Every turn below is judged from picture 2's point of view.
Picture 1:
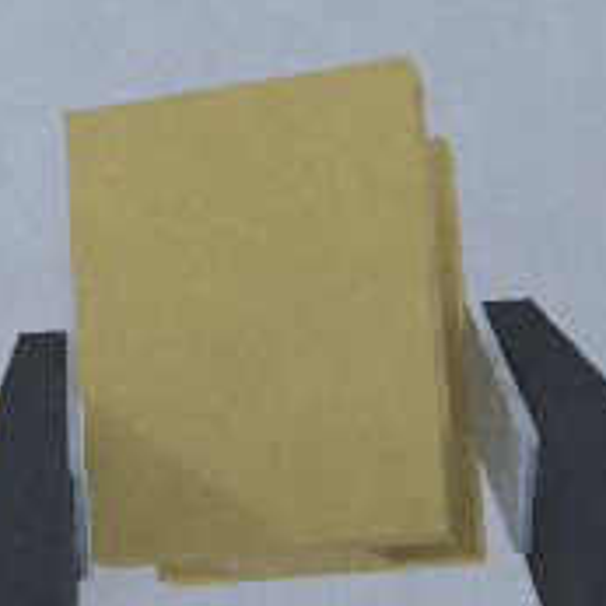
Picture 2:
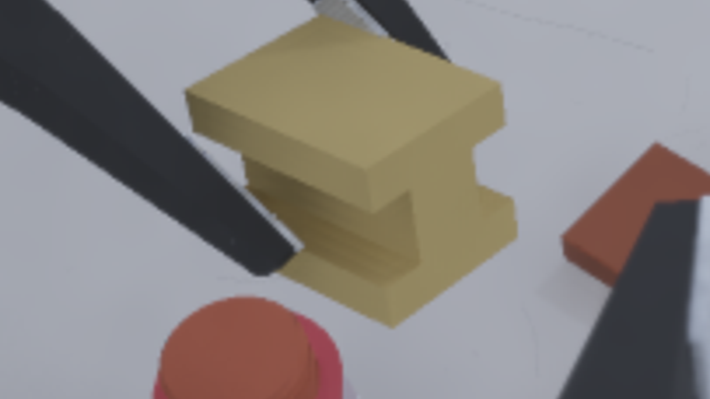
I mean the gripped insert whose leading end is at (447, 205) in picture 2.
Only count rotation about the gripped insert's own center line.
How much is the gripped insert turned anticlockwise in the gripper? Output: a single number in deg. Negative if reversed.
-16
